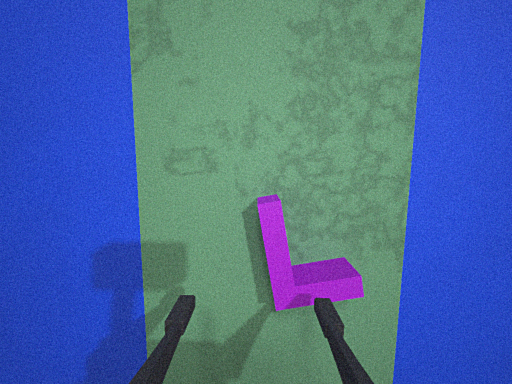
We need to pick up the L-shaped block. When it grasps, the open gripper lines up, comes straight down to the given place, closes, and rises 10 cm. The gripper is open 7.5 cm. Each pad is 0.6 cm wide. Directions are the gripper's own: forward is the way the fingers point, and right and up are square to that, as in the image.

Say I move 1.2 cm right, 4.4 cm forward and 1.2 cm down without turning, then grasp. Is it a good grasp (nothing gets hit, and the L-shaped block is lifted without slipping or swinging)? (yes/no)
no
